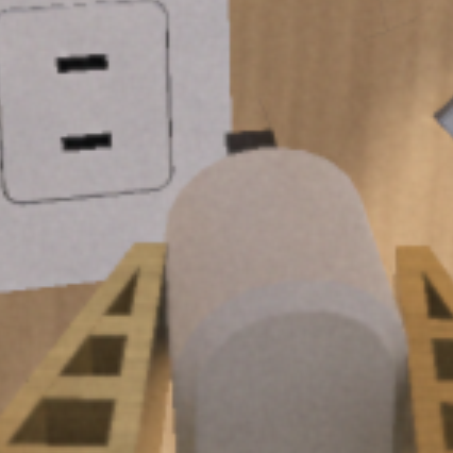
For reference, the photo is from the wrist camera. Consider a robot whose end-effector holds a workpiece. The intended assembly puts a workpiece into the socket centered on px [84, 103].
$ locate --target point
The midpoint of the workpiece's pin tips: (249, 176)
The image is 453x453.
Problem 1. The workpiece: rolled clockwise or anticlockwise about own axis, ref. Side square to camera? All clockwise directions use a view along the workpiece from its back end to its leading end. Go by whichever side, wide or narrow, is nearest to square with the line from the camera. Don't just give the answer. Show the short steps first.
Across its leading end, its midline runs from (225, 178) to (272, 174)
Square to the camera, that would run from (225, 181) to (272, 171)
So it's rolled about 9° clockwise
Answer: clockwise
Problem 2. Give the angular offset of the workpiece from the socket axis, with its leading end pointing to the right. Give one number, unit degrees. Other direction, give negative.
3
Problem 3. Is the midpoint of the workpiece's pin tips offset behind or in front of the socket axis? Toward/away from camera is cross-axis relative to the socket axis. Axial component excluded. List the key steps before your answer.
Leading end at (249, 176), socket at (84, 103)
Gap along the axis ≈ 22.1 mm
Pushed straight in, it lands at (227, 100)
Its miss has a component of 24.8 px away from the viewer
Scale that way ≈ 6.11 px/mm
Offset = 24.8 / 6.11 = 4.1 mm
Answer: behind
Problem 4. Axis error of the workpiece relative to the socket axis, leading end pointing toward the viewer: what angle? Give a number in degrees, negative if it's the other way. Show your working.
If it were straight, the workpiece would be seen about 31° from end-on
It's seen about 34° from end-on
Its back end leans 34 - 31 = 3° away from the viewer, so its leading end points toward the viewer
Answer: 3
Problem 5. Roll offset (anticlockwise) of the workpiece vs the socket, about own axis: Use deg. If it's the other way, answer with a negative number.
0
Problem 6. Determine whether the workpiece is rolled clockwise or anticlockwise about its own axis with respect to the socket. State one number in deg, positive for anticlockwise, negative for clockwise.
0
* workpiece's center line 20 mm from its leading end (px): (267, 272)
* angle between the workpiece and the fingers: 10°
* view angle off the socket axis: 26°
